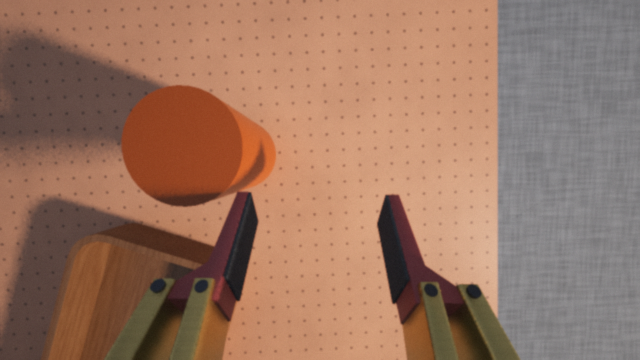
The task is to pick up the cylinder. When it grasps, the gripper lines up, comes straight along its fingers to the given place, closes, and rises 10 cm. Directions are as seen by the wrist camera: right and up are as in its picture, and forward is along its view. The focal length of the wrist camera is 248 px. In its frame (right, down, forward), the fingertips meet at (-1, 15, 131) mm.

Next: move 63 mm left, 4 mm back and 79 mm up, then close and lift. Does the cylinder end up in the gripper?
No.

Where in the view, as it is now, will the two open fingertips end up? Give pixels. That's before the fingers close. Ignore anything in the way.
(130, 53) and (259, 56)

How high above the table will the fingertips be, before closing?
85 mm
